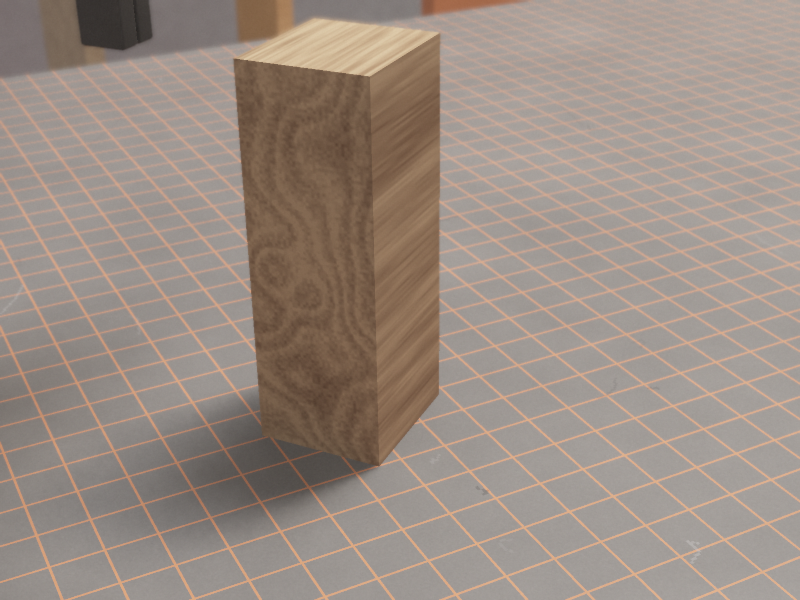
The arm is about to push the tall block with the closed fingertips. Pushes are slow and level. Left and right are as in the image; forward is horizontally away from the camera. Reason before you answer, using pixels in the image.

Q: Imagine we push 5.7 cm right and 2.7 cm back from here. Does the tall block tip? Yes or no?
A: Center of mass: [346, 243]
Path: [117, 41] to [343, 71]
The push is 9.3 cm up, and the edge of the base is 1.7 cm past the center of mass.
Tipping takes table friction over about 0.2, and most tables have more.
Answer: Yes
